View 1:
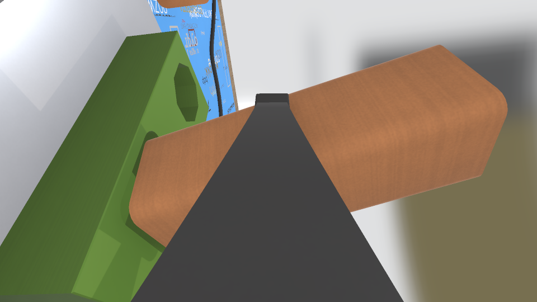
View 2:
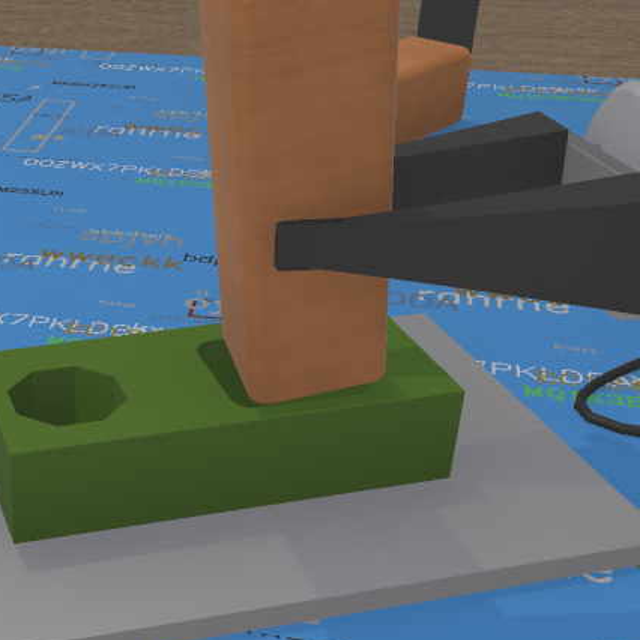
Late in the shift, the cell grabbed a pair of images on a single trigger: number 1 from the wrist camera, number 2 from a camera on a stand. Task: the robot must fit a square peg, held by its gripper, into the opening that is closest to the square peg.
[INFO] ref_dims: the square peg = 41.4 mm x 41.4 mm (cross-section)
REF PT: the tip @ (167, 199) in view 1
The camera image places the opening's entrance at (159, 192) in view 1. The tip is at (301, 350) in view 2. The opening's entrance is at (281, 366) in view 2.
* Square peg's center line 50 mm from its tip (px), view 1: (276, 165)
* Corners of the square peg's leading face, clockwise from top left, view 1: (147, 134), (192, 187), (187, 263), (125, 217)
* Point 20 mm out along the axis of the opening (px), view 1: (201, 189)
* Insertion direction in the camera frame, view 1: [-0.99, 0.08, 0.09]
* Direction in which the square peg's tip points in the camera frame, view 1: [-0.95, 0.30, 0.10]
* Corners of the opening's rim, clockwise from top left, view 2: (190, 343), (319, 326), (379, 391), (238, 411)
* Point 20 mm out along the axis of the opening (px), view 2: (286, 307)
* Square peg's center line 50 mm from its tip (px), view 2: (298, 211)
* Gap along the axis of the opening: 6.1 mm
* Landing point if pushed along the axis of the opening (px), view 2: (299, 367)
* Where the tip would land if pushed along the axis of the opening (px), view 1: (153, 199)

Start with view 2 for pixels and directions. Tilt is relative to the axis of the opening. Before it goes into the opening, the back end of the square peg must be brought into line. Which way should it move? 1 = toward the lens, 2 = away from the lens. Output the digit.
2

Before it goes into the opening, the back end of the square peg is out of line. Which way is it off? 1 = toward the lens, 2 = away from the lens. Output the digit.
1

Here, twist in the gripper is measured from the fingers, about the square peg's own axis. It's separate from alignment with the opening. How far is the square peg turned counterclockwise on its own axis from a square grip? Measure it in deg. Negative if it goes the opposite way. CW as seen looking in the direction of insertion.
6

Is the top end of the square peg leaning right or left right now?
Left

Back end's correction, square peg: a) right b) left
a

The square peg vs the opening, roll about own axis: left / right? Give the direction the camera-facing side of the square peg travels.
Left

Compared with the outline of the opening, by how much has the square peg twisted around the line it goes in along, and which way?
Clockwise, 5°.

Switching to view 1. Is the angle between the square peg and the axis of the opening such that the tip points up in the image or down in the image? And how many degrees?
Down, 13 degrees

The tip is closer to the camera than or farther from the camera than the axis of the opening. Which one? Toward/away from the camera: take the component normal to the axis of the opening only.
Closer

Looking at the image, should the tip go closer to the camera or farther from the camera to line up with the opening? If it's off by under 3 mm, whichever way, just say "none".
Farther
